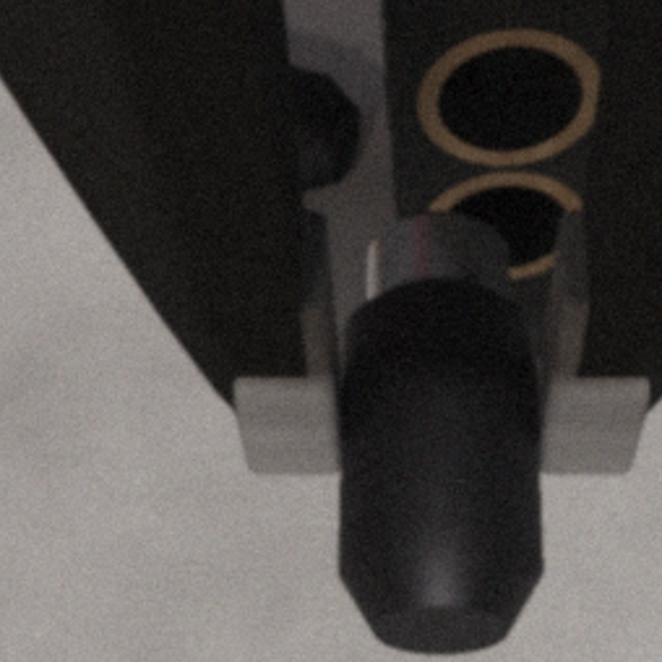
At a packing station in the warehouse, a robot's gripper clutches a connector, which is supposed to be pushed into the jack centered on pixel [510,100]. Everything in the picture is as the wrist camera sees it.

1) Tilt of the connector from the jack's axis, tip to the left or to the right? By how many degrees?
2.6° right

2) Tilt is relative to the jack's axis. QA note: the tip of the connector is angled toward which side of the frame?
Right

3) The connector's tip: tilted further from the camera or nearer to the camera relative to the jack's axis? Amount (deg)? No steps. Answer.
2.3° nearer

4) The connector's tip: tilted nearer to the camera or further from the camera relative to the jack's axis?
Nearer

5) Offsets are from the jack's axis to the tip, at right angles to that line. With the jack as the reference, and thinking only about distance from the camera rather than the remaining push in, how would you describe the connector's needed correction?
Closer to the camera

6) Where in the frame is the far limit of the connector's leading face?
(442, 269)

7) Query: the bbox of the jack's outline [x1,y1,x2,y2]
[437, 45, 583, 151]

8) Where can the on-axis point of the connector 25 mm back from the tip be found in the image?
(439, 418)

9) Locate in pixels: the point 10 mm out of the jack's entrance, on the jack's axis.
(516, 164)

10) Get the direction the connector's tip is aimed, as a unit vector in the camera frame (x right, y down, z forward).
[0.00, -0.91, 0.42]

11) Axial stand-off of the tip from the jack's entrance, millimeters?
12.9 mm

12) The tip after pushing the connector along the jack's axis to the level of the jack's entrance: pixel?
(433, 160)

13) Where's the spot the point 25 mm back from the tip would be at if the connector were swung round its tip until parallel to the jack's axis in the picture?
(448, 413)

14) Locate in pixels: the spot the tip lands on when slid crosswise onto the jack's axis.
(517, 183)
